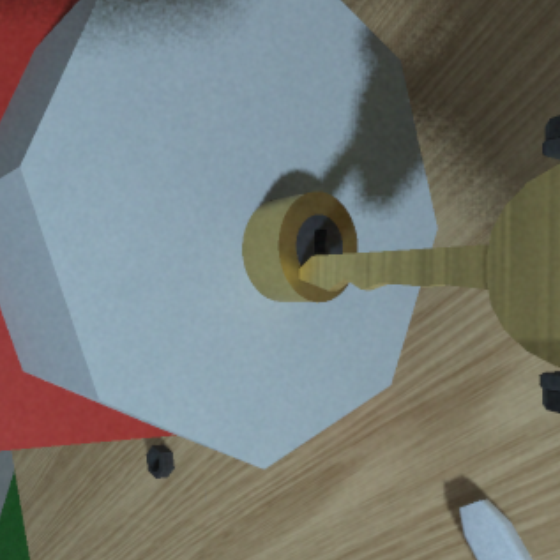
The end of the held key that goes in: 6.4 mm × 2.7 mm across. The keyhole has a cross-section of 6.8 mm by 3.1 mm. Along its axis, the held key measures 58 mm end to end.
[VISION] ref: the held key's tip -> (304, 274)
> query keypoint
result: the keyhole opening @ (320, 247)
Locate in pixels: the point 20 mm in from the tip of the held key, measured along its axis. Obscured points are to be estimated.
(407, 271)
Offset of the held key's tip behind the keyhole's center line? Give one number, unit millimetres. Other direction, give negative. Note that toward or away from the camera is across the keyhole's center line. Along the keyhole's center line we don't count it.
-4.6
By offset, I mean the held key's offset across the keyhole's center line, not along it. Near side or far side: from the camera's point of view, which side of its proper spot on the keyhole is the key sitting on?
Near side
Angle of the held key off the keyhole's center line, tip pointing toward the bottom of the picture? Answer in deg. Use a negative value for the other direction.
0
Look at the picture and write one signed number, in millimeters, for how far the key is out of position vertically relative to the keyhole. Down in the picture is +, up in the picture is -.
+4.9 mm
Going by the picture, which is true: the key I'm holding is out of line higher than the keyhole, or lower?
lower
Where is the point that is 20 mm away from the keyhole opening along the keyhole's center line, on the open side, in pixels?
(419, 238)
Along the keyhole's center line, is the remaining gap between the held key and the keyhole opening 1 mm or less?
yes
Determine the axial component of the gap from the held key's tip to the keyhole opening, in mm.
0.2
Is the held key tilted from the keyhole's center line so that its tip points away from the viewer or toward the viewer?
toward
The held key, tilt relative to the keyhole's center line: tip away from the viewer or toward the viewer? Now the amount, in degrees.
3° toward
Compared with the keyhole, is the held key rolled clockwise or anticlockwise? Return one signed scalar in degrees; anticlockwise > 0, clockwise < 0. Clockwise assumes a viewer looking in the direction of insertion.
+2
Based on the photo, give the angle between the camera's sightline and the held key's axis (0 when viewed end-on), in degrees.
50
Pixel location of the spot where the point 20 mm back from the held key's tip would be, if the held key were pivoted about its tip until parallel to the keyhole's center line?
(403, 270)
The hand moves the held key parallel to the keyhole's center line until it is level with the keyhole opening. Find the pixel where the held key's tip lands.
(303, 274)
